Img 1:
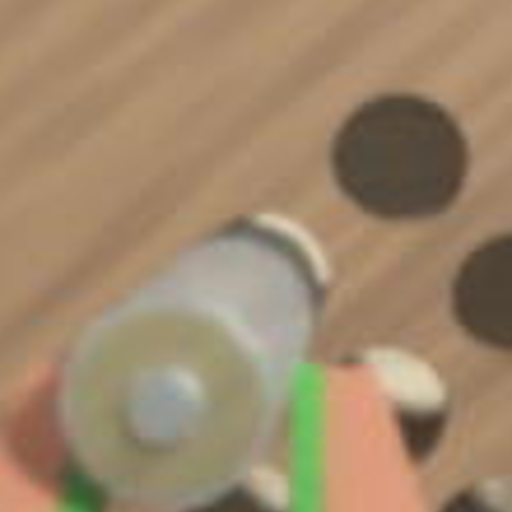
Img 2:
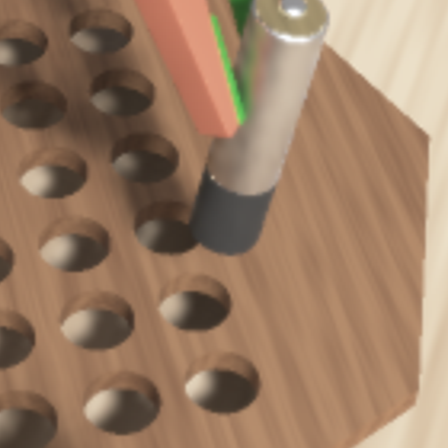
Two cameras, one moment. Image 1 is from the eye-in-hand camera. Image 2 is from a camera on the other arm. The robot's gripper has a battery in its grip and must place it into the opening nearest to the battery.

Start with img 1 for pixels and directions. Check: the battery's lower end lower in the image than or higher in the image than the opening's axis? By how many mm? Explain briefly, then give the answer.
Tip at (249, 294), opening at (260, 281)
Gap along the axis ≈ 18.6 mm
Pushed straight in, it lands at (257, 245)
Its miss has a component of 35.9 px up in the image
Scale that way ≈ 11.97 px/mm
Offset = 35.9 / 11.97 = 3.0 mm
Answer: higher, 3.0 mm
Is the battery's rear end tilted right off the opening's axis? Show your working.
Tip at (249, 294)
30 mm back along its center line: (200, 359)
If it were straight, that would be at (229, 410)
The difference has a component of 27.8 px left
At about 17.86 px/mm, that's 27.8 / 17.86 = 1.6 mm
Its rear end leans asin(1.6 / 30) = 3° that way, so its tip points right
Answer: no
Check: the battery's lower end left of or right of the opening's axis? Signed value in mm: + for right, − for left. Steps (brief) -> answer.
Tip at (249, 294), opening at (260, 281)
Gap along the axis ≈ 18.6 mm
Pushed straight in, it lands at (257, 245)
Its miss has a component of 2.1 px left
Scale that way ≈ 12.21 px/mm
Offset = 2.1 / 12.21 = 0.2 mm
Answer: -0.2
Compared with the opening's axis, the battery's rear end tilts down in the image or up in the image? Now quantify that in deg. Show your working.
Tip at (249, 294)
30 mm back along its center line: (200, 359)
If it were straight, that would be at (229, 410)
The difference has a component of 50.4 px up in the image
At about 17.24 px/mm, that's 50.4 / 17.24 = 2.9 mm
Its rear end leans asin(2.9 / 30) = 6° that way, so its tip points down in the image
Answer: up, 6 deg
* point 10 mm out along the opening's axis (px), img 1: (256, 308)
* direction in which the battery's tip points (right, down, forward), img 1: [0.05, -0.14, 0.99]
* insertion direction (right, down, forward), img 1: [0.00, -0.23, 0.97]
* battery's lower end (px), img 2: (224, 228)
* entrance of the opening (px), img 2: (194, 302)
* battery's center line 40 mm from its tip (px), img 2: (284, 32)
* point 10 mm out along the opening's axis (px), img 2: (200, 259)
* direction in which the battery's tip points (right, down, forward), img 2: [-0.24, 0.72, 0.65]
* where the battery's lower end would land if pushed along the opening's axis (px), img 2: (213, 308)
